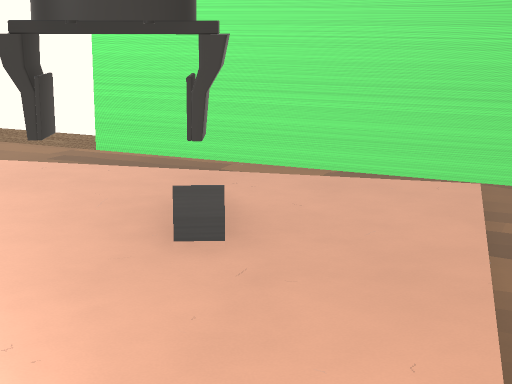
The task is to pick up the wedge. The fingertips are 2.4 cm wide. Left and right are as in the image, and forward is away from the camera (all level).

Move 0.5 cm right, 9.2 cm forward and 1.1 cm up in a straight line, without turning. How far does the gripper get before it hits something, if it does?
All the way
